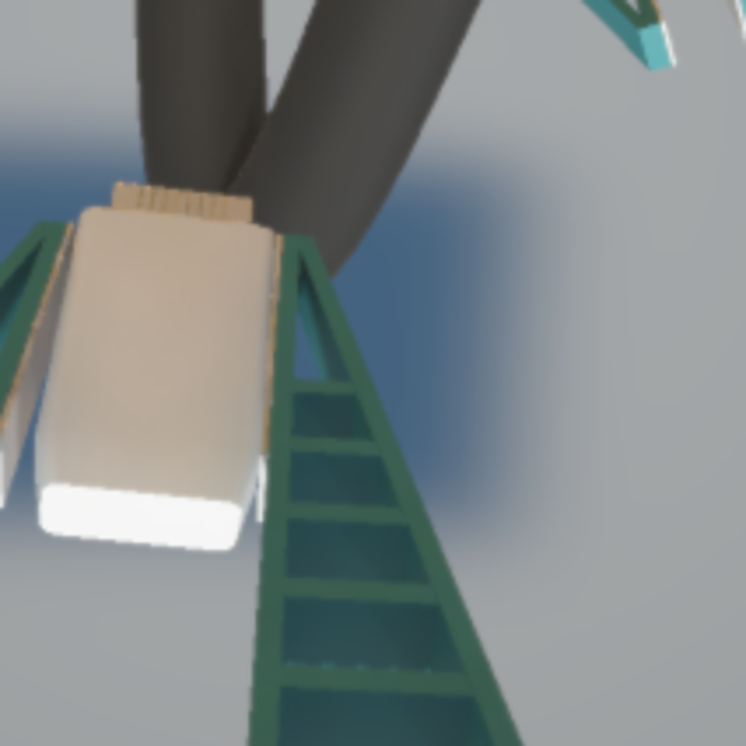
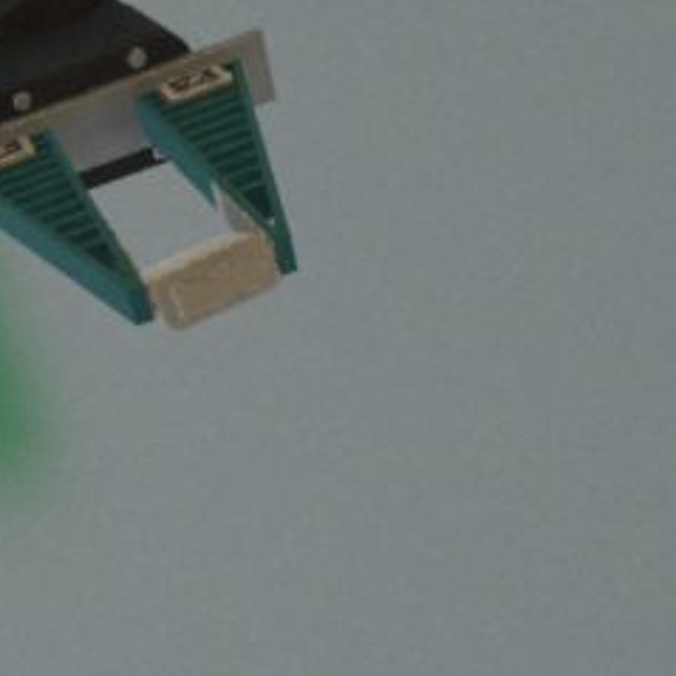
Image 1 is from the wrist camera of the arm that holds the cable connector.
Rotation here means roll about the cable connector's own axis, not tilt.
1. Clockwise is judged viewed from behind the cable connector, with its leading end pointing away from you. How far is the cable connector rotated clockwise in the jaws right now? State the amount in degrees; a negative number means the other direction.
5.5

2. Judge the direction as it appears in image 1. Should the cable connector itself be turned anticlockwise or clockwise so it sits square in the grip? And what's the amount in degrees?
Anticlockwise, 5.5°

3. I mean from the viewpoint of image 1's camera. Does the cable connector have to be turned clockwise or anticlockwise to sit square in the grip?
Anticlockwise
